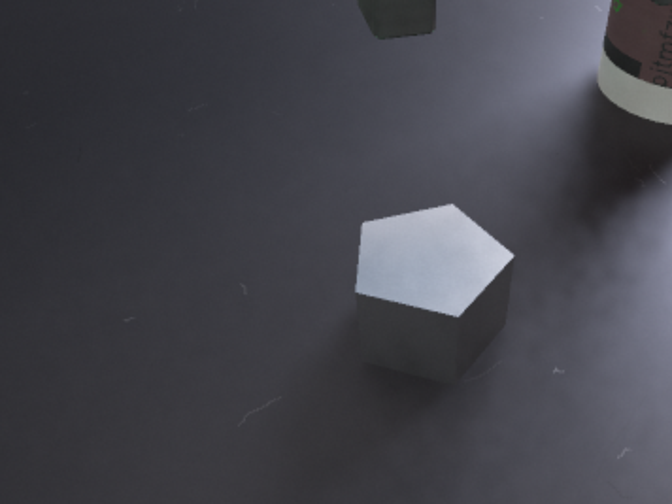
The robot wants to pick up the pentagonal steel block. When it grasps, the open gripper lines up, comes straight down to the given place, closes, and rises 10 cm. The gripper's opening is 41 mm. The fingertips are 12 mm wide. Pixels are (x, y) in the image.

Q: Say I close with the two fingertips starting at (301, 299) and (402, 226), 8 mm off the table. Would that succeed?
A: No
